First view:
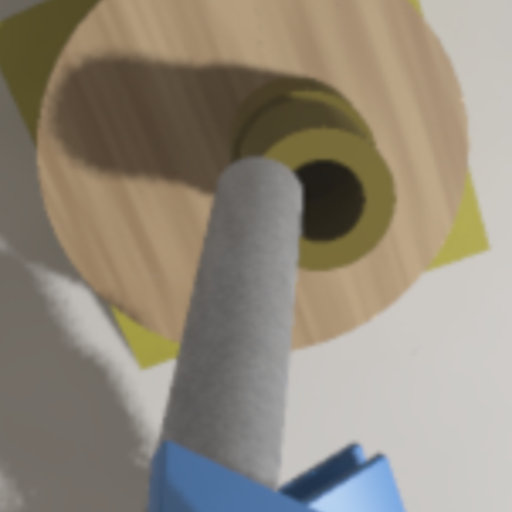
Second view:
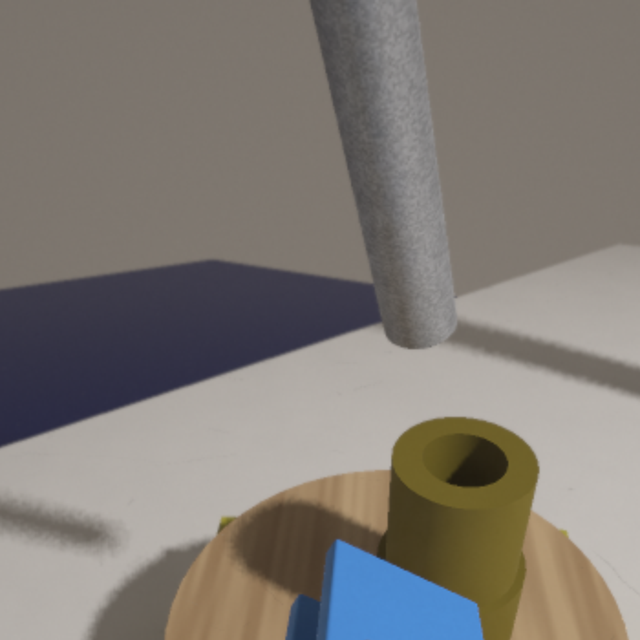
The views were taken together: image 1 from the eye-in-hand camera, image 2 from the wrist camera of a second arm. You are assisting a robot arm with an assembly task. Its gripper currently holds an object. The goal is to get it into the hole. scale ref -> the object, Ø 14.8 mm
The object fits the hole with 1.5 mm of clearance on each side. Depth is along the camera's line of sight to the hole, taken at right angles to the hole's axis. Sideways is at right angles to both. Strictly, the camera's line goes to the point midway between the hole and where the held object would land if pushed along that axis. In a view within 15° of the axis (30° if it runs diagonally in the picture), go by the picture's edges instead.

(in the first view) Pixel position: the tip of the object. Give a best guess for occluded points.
(259, 191)
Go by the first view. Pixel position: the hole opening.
(322, 201)
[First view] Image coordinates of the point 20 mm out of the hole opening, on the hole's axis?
(337, 235)
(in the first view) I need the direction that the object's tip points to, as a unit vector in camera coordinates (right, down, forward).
[0.13, -0.66, 0.73]
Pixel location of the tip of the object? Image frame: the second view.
(421, 329)
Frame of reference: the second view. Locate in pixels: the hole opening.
(465, 459)
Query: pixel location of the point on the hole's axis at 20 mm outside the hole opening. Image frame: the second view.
(476, 376)
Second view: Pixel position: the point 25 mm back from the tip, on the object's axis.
(401, 218)
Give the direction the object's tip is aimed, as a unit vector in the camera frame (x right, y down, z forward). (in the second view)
[0.18, 0.67, 0.72]
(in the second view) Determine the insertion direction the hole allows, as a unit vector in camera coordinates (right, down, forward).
[-0.04, 0.80, 0.60]
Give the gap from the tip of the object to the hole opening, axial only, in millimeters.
22.3 mm
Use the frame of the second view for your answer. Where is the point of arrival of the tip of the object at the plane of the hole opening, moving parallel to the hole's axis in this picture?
(414, 419)
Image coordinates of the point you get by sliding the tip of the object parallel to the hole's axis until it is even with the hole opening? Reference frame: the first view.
(251, 158)
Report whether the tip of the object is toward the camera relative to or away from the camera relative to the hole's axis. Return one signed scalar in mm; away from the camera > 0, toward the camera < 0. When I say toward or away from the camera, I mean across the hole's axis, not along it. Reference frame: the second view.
12.2
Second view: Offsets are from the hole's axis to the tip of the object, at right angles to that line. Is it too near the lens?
No
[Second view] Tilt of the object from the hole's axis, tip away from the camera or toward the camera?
Away
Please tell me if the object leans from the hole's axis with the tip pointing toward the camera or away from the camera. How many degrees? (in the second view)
Away, 12 degrees
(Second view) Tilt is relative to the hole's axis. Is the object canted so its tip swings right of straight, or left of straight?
Right
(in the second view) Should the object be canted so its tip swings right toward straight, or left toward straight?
Left
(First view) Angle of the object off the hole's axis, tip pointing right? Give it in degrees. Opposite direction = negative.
12
